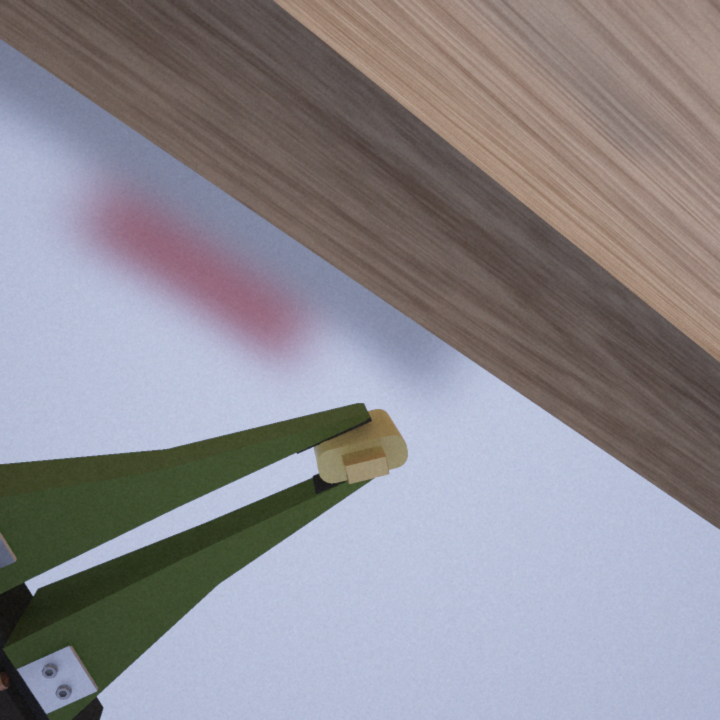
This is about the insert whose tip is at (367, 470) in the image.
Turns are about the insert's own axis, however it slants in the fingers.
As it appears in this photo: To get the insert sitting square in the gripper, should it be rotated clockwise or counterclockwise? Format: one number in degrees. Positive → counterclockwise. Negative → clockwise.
+11
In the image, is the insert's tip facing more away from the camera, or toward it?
Toward
